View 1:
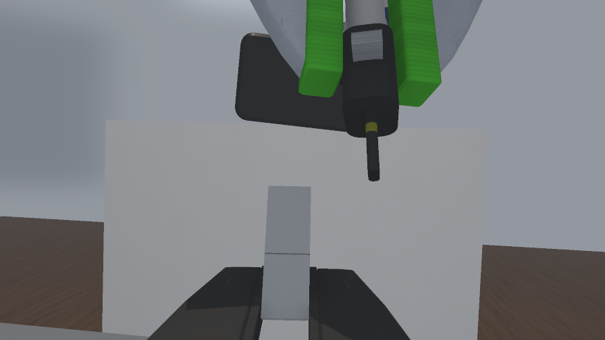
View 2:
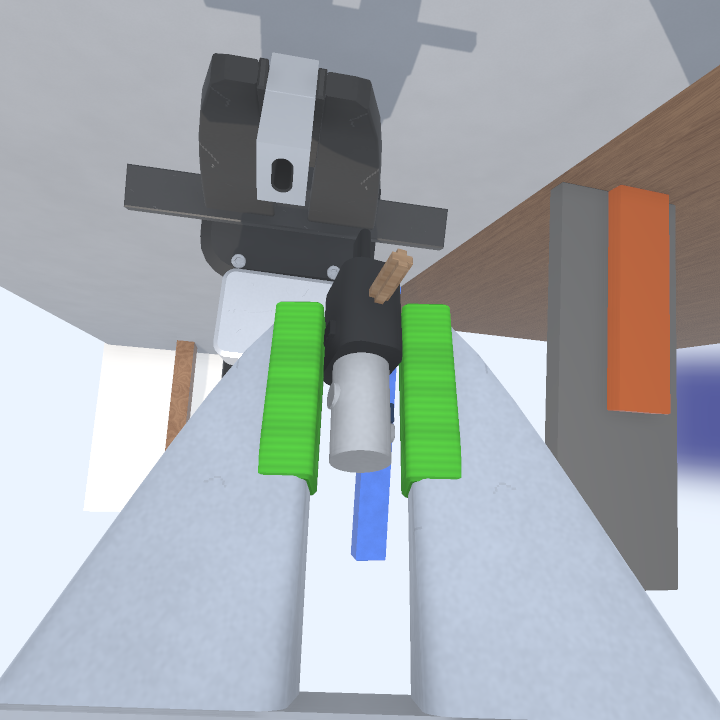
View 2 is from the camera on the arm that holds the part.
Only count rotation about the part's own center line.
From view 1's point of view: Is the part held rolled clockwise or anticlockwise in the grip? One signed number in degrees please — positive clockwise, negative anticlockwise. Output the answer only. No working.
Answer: -20
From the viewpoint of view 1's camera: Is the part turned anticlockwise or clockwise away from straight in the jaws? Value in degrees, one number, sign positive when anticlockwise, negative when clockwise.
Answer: 20
